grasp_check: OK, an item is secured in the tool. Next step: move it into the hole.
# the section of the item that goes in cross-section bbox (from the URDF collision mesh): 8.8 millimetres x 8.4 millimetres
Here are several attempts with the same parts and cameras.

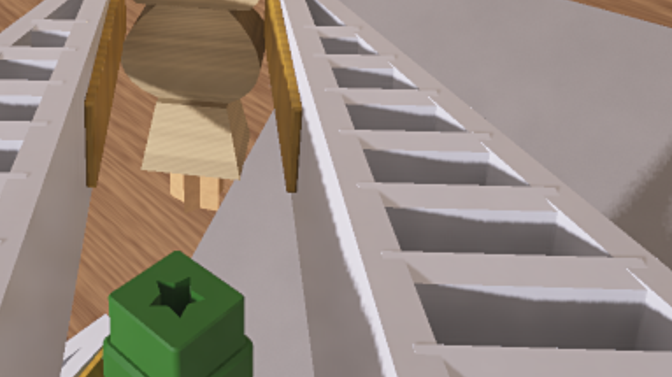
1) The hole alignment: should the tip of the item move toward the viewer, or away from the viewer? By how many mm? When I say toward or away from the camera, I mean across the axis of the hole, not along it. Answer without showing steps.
away, 4.0 mm
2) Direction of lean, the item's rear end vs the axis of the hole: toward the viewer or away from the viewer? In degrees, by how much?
0.0 deg
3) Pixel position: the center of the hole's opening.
(176, 295)
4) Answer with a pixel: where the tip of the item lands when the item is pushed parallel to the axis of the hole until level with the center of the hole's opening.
(200, 312)
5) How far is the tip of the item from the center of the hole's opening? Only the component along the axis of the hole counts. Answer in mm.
22.7 mm

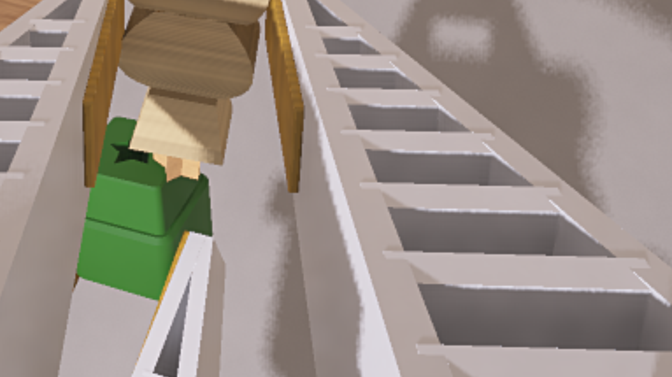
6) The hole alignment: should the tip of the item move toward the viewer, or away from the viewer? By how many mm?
away, 7.4 mm
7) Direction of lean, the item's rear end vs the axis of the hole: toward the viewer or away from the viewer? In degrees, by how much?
toward, 13.0 deg
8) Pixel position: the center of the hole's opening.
(134, 149)
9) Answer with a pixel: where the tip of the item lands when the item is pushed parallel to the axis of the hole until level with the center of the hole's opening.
(179, 169)
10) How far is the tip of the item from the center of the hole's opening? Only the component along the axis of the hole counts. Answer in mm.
1.2 mm

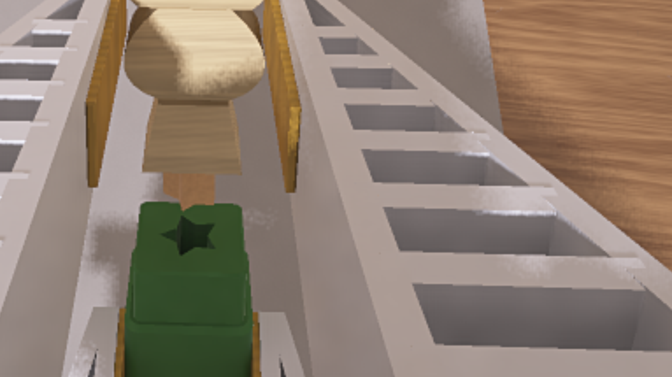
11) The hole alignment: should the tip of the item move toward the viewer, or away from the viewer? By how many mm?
0.0 mm
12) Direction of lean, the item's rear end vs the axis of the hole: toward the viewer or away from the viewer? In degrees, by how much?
0.0 deg
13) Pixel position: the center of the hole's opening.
(190, 235)
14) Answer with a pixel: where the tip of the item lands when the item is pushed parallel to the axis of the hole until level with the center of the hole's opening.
(190, 235)
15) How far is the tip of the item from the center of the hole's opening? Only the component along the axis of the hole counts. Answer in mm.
8.2 mm

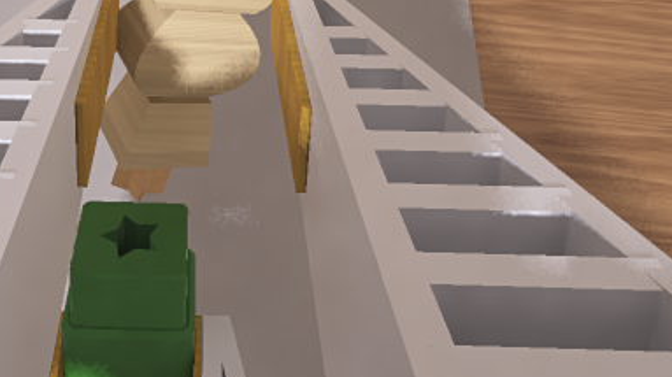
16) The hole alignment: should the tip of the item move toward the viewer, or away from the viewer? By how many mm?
toward, 4.8 mm
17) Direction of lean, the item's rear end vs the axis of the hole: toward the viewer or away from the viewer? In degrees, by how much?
toward, 2.0 deg
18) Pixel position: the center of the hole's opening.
(131, 236)
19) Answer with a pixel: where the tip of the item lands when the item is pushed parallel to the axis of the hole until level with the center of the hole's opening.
(135, 215)
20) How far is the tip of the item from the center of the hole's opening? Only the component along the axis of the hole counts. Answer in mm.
6.4 mm

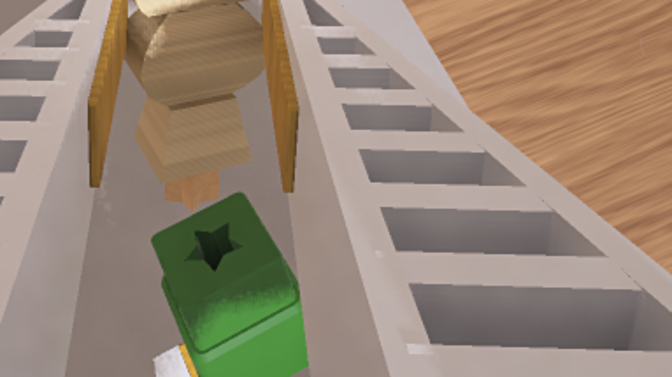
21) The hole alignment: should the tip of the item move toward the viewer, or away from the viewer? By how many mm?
toward, 3.9 mm
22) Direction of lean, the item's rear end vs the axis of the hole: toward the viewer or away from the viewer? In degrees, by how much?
away, 2.1 deg
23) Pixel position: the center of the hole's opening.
(213, 245)
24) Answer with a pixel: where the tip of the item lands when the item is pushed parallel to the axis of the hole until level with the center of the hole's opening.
(205, 229)
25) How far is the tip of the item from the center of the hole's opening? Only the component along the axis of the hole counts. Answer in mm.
8.3 mm

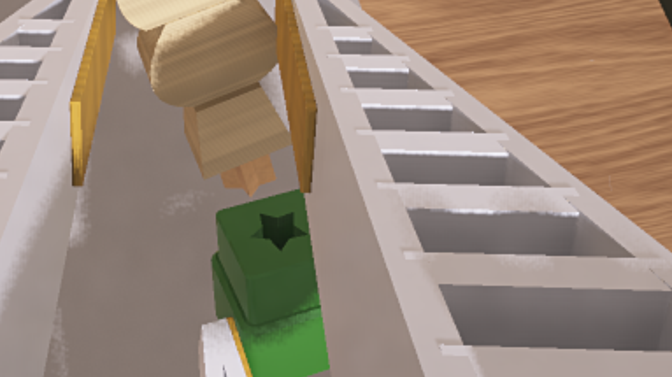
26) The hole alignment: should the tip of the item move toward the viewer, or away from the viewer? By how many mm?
away, 1.6 mm
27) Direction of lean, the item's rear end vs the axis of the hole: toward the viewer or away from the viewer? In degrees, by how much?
toward, 3.7 deg
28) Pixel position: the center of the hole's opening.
(278, 229)
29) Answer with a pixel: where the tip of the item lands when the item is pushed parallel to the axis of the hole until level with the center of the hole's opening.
(254, 236)
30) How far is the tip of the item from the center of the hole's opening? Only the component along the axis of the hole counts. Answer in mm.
12.1 mm

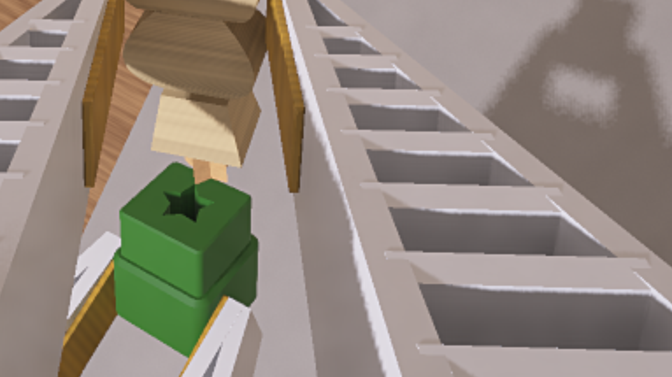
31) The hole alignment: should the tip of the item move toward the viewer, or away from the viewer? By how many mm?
away, 2.8 mm
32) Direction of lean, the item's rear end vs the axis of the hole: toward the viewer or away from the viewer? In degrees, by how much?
toward, 9.1 deg
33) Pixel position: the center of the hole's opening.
(186, 202)
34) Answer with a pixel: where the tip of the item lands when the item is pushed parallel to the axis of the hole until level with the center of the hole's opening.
(210, 213)
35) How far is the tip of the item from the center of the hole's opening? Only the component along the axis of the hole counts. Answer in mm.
10.2 mm

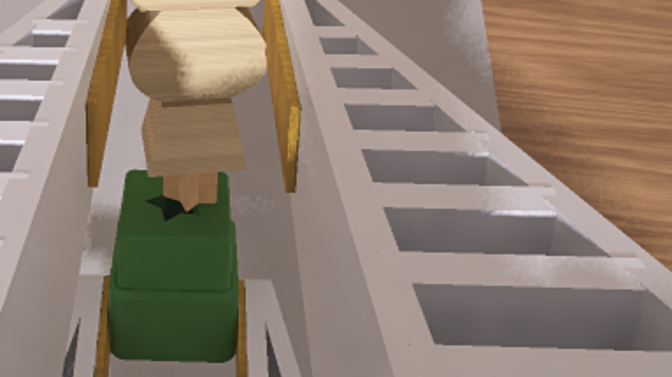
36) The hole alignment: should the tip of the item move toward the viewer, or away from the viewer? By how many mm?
away, 0.4 mm
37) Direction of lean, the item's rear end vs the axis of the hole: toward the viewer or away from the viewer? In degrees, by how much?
0.0 deg
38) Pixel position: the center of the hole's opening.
(175, 202)
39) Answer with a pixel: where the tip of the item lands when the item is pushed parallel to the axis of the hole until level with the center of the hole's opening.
(190, 203)
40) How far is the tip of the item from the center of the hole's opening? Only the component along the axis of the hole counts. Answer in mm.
1.9 mm
